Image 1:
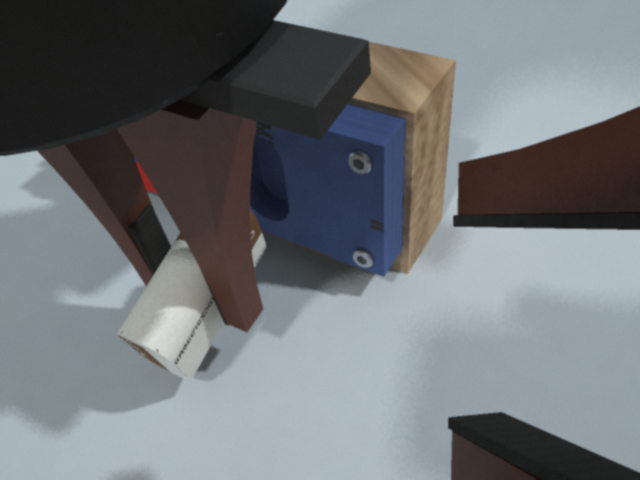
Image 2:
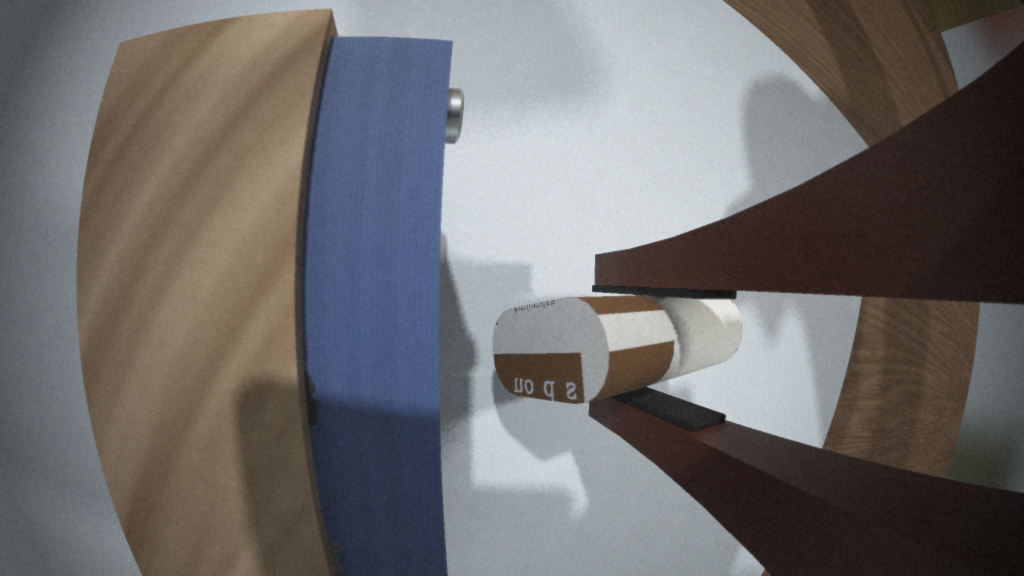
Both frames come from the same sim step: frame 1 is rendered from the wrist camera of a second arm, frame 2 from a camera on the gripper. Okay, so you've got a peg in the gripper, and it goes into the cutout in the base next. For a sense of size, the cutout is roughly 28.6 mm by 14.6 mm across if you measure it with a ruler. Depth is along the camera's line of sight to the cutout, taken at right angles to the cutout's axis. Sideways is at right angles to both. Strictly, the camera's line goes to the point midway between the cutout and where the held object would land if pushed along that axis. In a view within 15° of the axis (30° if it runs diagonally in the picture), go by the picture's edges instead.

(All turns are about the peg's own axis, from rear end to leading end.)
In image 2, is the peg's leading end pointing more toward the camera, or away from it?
toward

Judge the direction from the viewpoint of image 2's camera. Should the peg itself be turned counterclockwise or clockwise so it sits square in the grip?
clockwise

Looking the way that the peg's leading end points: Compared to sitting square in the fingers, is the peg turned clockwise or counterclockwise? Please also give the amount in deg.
clockwise, 10 degrees

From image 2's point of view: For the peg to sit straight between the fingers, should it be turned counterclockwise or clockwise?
clockwise

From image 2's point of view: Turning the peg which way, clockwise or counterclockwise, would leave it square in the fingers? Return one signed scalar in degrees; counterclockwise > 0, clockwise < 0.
-10
